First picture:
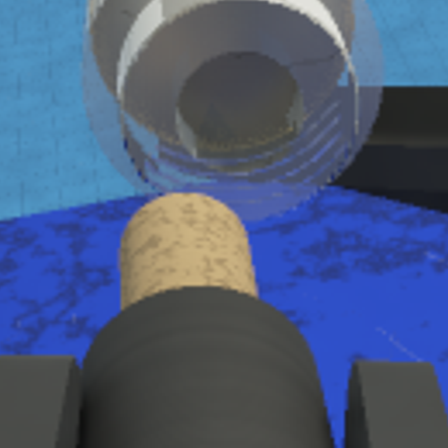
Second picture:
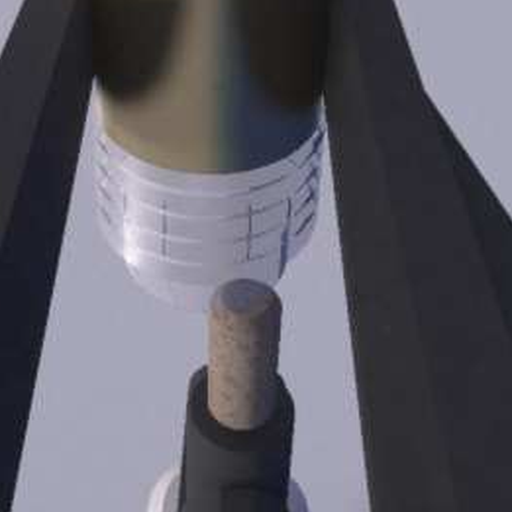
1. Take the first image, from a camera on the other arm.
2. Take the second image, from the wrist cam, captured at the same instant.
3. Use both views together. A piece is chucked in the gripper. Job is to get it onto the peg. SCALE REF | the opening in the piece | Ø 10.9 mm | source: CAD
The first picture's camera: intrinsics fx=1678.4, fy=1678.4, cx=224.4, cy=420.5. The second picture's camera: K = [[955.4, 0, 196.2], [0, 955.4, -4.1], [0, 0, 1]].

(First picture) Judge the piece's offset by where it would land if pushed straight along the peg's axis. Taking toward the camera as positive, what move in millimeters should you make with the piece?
-4.7 mm
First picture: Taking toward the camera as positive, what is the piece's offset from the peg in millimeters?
4.7 mm
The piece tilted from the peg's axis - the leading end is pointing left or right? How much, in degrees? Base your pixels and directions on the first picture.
0°
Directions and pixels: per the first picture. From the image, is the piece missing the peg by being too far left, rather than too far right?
No
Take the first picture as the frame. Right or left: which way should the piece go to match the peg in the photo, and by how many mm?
Left, 6.1 mm
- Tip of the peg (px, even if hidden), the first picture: x=183, y=243
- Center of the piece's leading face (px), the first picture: x=239, y=113
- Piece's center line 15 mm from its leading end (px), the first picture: x=228, y=55
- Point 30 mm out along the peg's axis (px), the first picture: x=169, y=108
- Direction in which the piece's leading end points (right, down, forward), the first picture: [0.06, 0.52, -0.85]
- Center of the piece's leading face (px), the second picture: x=206, y=250
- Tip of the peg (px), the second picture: x=246, y=297
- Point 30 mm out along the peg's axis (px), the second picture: x=254, y=123
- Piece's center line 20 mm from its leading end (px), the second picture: x=208, y=123
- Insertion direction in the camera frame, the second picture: [-0.01, 0.87, 0.50]
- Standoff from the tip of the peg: 13.8 mm
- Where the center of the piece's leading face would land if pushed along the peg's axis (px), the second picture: x=204, y=326
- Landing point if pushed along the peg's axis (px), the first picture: x=252, y=177
